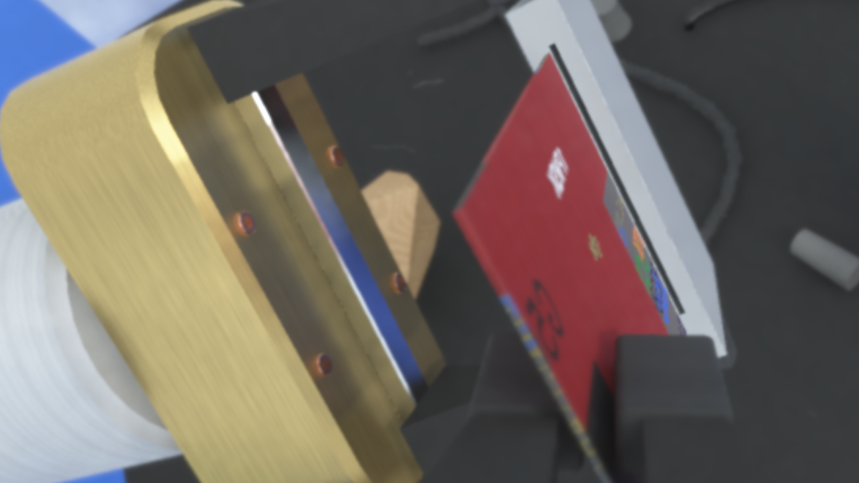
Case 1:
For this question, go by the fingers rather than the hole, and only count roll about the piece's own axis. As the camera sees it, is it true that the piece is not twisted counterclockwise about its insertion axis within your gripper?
No
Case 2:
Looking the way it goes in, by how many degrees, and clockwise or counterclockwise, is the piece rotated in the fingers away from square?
It's rotated 27° counterclockwise away from square.
